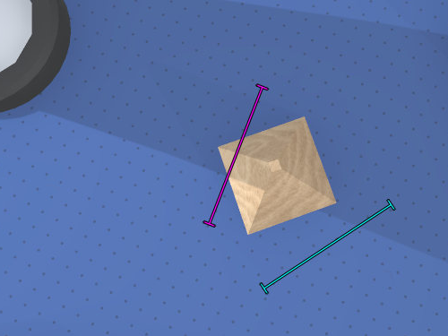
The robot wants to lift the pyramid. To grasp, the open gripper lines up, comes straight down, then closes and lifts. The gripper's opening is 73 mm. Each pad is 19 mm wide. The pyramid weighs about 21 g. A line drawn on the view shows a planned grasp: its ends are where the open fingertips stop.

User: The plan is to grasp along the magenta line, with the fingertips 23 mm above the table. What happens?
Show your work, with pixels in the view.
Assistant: Open fingertips: (209, 223) and (262, 87)
Way in: clear.
The fingers overlap it by 5 mm from their tips.
They meet a corner or a slope.
That's too steep for friction to hold.
Answer: It slips out of the fingers as they lift.
